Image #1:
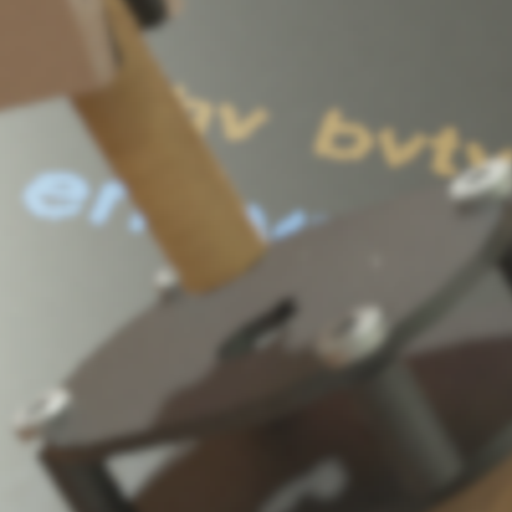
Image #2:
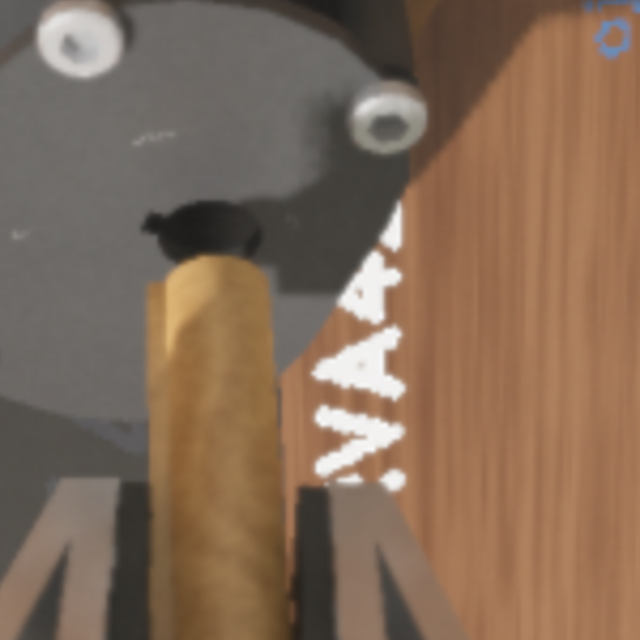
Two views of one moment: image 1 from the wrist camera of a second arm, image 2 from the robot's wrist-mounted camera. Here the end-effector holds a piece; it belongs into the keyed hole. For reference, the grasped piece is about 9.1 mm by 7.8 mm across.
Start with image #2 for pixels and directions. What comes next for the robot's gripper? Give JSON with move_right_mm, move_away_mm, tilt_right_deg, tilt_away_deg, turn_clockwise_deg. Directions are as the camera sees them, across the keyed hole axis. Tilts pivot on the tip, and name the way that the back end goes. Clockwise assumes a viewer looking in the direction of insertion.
{"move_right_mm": -0.4, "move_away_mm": 0.9, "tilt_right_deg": 0, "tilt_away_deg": 0, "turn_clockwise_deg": 20}
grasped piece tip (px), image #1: [229, 270]
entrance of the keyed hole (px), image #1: [256, 332]
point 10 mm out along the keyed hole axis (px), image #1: [195, 231]
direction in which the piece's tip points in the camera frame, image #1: [0.51, 0.85, 0.17]
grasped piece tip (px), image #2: [216, 287]
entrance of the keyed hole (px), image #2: [209, 236]
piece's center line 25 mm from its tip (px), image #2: [228, 577]
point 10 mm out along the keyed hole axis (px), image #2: [214, 338]
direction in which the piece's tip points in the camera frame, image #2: [-0.03, -0.83, 0.55]
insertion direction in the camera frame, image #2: [-0.03, -0.83, 0.55]
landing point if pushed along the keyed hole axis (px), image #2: [214, 228]
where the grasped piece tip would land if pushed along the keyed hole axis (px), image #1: [265, 329]
